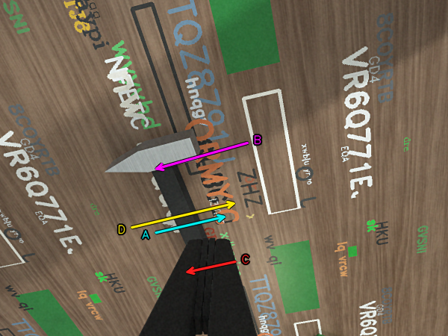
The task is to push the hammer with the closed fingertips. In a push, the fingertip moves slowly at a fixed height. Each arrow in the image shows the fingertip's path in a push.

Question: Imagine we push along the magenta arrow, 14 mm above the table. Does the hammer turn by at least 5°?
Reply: No
